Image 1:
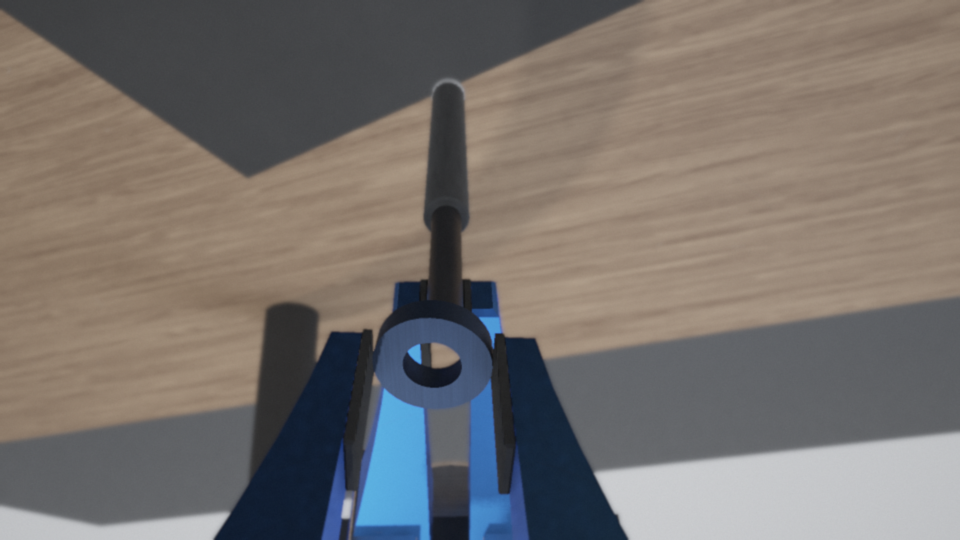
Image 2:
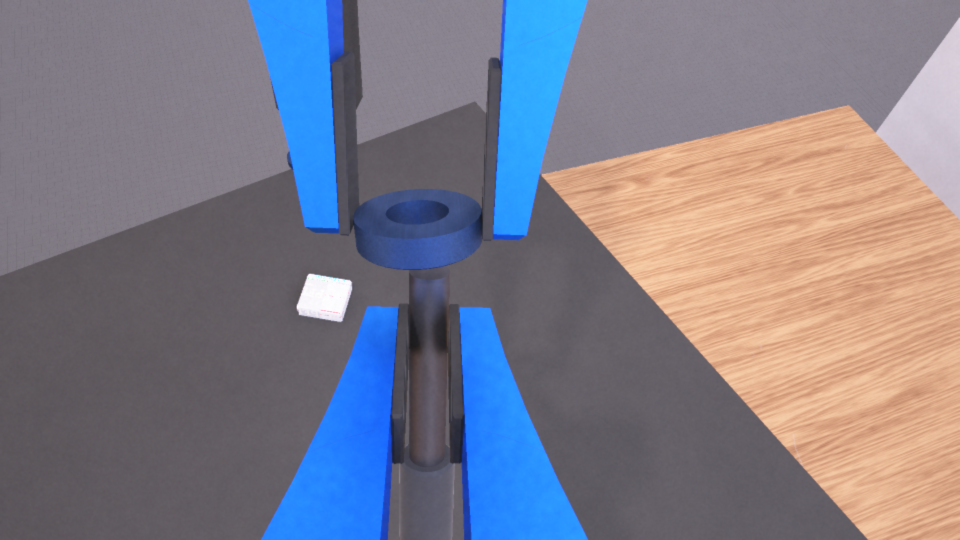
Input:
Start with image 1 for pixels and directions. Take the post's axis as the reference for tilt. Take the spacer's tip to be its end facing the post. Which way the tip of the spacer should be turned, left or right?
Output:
It should be turned to the left.
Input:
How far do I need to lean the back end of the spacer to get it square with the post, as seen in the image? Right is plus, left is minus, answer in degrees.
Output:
4°
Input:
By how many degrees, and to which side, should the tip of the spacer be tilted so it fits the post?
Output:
4° to the left
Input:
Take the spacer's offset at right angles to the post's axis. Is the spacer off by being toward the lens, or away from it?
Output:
Away from the lens, 1 mm.
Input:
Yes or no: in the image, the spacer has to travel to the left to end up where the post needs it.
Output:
No
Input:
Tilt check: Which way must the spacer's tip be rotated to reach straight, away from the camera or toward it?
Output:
The tip must be rotated 2° away from the camera.
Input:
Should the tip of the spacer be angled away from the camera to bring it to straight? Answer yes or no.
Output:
yes
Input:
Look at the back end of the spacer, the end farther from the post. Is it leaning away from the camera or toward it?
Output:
Away
